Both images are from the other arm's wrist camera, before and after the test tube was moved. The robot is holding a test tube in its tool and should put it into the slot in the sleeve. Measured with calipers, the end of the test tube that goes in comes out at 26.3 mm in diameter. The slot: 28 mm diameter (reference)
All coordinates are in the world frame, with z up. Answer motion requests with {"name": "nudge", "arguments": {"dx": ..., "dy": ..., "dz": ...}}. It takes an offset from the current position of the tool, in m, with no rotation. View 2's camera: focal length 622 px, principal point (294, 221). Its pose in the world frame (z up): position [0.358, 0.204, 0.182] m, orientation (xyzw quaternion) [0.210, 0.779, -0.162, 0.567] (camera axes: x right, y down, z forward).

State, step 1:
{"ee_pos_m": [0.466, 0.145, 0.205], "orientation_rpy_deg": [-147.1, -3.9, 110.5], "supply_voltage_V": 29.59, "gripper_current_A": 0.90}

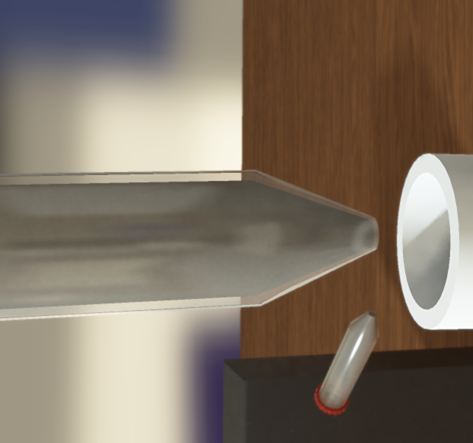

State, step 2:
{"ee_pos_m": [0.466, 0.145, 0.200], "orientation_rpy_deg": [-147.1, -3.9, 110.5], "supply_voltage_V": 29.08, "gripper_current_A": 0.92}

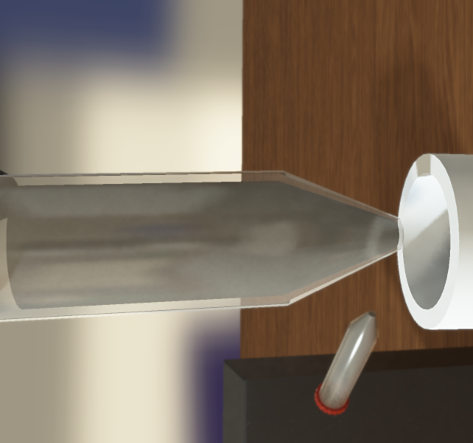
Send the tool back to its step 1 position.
{"name": "nudge", "arguments": {"dx": 0.000, "dy": 0.000, "dz": 0.005}}
